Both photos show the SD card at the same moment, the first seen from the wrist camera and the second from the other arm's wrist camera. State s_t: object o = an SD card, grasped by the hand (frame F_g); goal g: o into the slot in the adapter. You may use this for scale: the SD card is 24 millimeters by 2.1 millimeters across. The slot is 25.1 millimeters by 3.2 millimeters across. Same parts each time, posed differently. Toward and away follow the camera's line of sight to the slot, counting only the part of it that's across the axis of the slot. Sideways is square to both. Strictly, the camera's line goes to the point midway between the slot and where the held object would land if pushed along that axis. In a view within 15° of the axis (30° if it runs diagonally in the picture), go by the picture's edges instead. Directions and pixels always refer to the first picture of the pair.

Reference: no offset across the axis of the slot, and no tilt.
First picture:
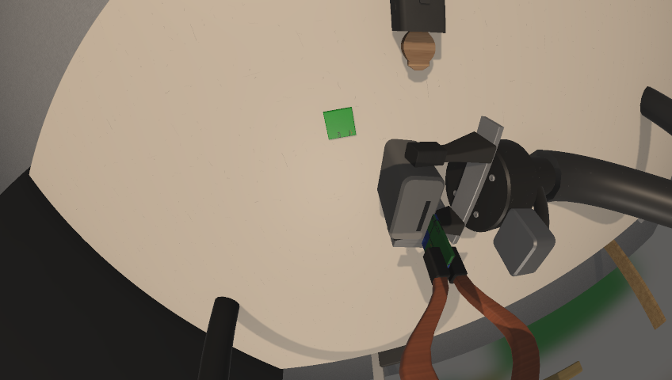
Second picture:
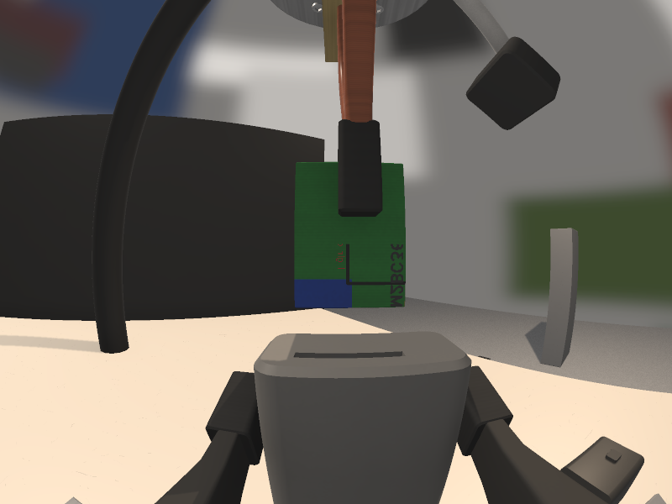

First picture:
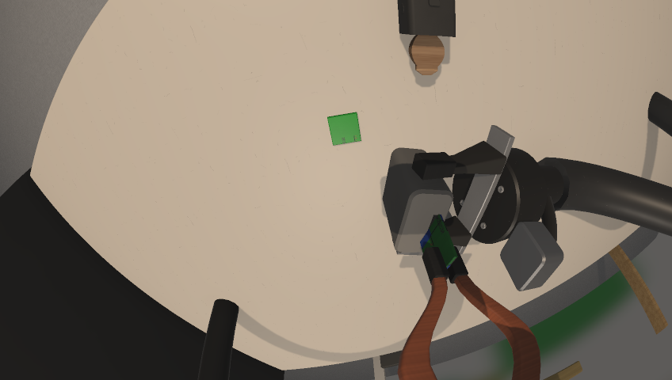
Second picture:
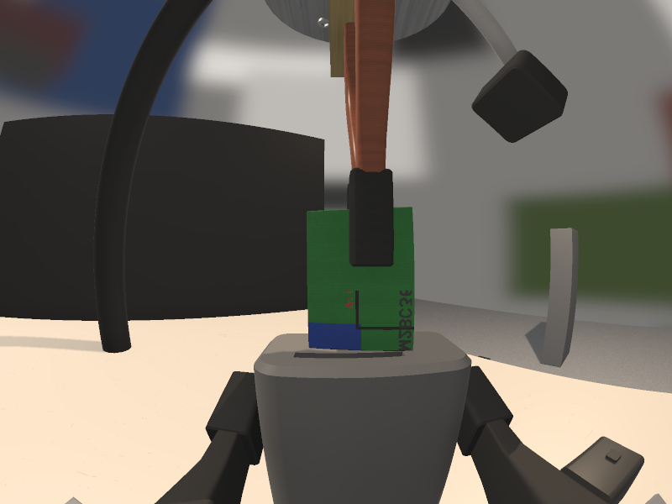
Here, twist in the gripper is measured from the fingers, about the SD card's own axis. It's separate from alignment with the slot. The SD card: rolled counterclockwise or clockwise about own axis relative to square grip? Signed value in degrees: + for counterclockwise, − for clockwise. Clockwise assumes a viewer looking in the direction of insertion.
-11

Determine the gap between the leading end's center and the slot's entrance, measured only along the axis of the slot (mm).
1.1 mm

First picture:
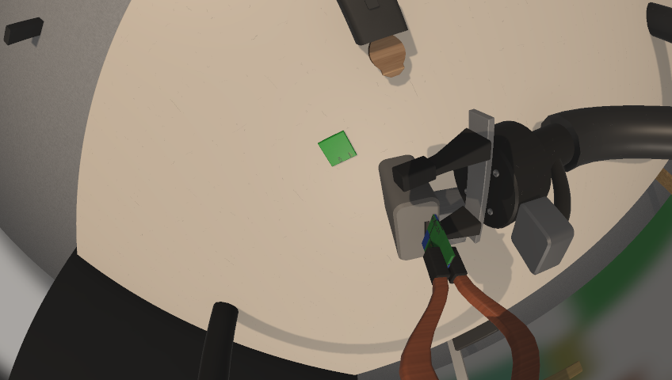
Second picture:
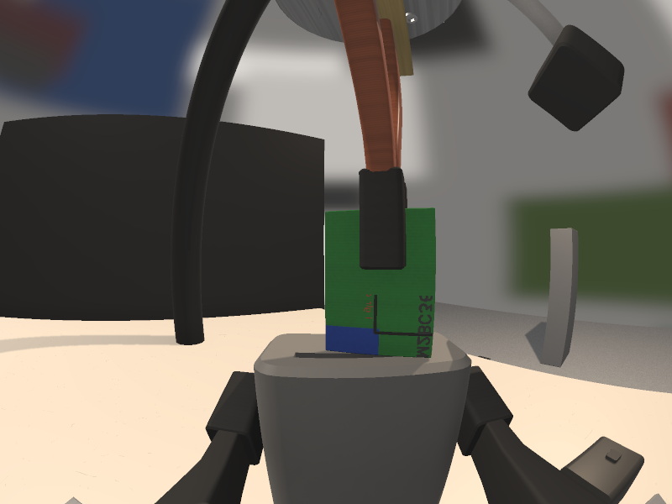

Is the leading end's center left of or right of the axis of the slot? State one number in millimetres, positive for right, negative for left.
2.4

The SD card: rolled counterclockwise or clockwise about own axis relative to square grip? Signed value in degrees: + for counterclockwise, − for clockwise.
0

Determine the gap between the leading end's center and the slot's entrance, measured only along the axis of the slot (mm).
0.6 mm

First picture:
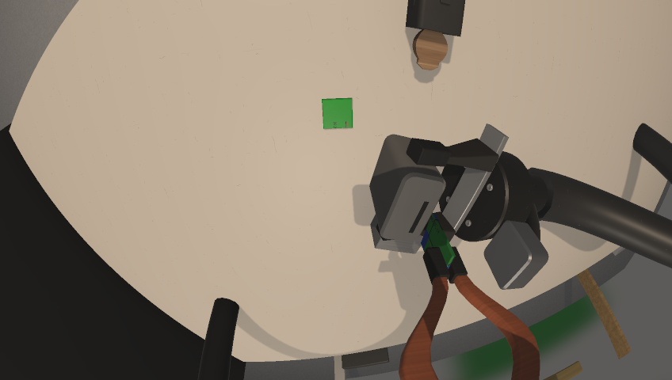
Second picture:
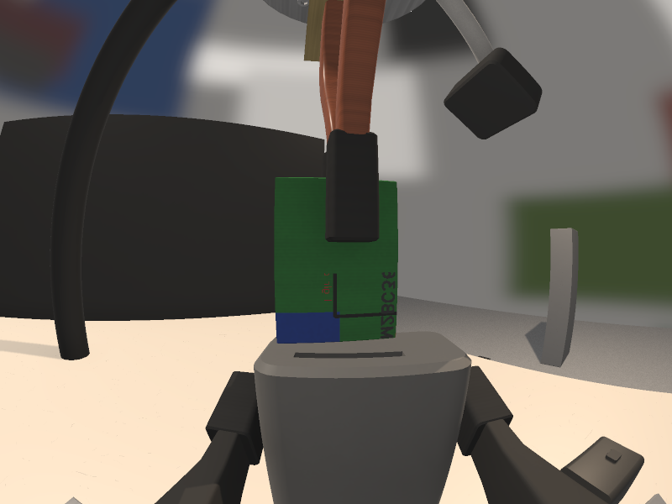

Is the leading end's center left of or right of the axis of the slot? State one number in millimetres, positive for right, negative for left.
2.7

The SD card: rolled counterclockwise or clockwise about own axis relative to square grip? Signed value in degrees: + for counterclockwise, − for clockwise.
0

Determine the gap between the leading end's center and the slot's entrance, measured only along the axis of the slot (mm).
5.6 mm

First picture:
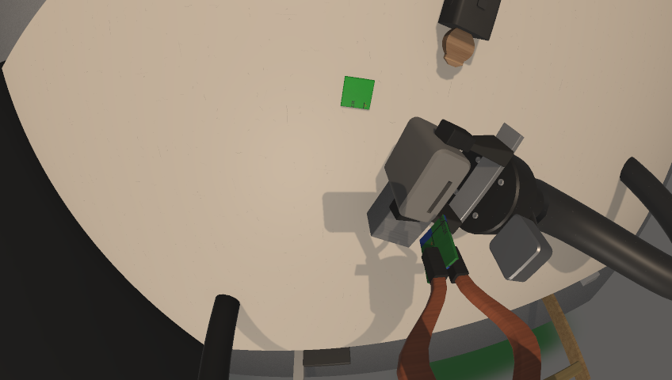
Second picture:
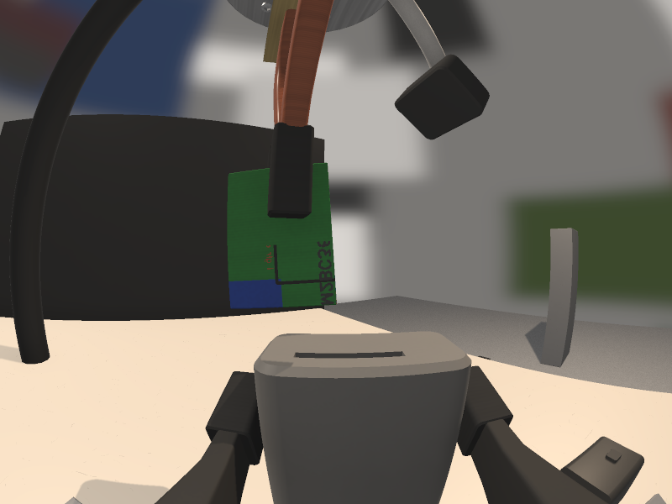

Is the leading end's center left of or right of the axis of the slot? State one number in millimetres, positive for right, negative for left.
-12.0

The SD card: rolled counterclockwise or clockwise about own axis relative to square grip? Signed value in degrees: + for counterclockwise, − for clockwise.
-18

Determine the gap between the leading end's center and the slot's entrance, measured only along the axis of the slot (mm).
11.3 mm

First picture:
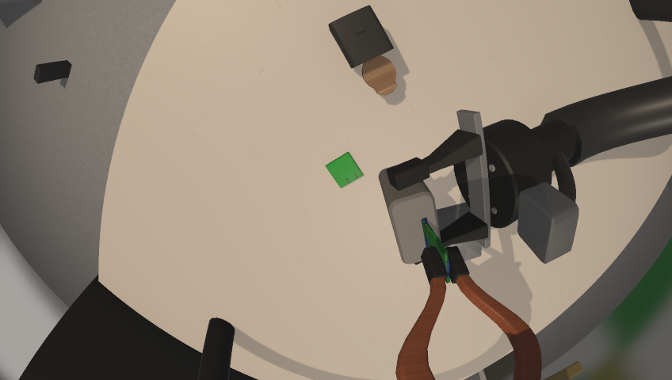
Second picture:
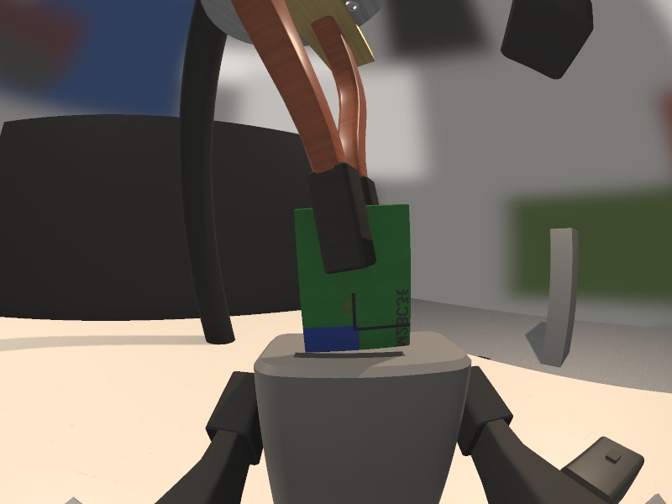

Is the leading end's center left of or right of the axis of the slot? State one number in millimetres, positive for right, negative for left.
-0.9

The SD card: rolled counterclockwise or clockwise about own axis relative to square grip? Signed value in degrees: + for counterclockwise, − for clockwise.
23

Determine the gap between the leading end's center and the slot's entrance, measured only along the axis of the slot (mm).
1.2 mm
